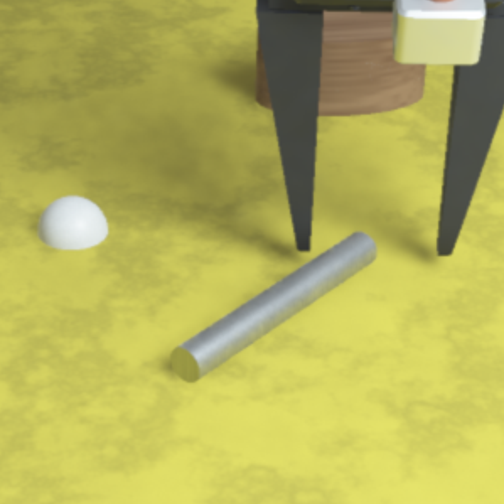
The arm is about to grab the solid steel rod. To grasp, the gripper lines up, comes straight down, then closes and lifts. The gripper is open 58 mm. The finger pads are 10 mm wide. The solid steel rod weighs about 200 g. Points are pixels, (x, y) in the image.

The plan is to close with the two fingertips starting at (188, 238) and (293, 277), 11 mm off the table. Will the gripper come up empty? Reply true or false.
true
